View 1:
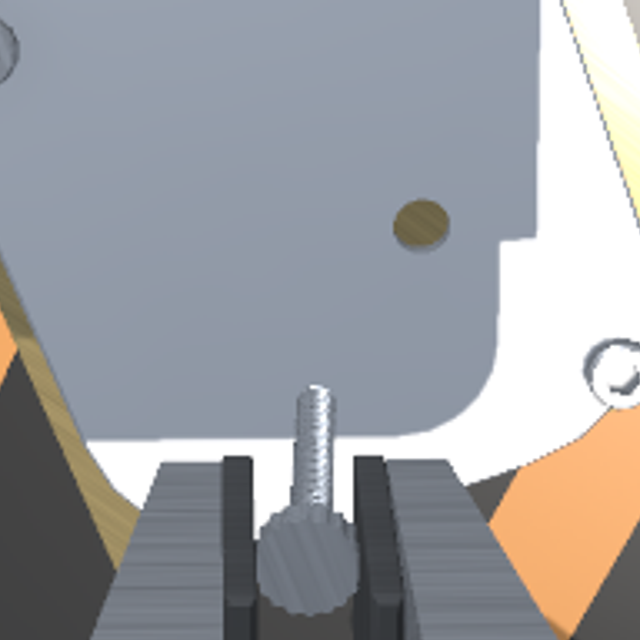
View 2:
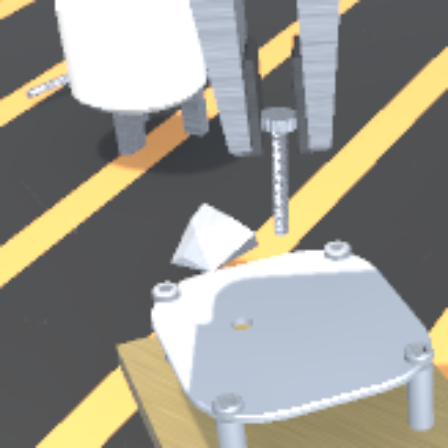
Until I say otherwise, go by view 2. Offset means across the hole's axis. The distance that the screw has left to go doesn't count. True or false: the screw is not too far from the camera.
False
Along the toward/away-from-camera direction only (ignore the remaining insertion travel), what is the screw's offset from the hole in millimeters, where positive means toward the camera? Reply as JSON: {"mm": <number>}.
{"mm": -7}
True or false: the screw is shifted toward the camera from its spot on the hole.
False
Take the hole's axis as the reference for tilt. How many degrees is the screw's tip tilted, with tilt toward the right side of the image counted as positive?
-4°
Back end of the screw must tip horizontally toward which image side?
Left
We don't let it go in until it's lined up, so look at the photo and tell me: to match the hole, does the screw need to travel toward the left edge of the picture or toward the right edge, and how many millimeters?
Toward the left edge, 10 mm
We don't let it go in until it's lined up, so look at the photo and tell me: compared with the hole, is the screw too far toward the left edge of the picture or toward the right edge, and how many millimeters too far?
Toward the right edge, 10 mm
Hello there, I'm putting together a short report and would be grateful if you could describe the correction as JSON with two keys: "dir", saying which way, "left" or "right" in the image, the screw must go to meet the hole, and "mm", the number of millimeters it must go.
{"dir": "left", "mm": 10}
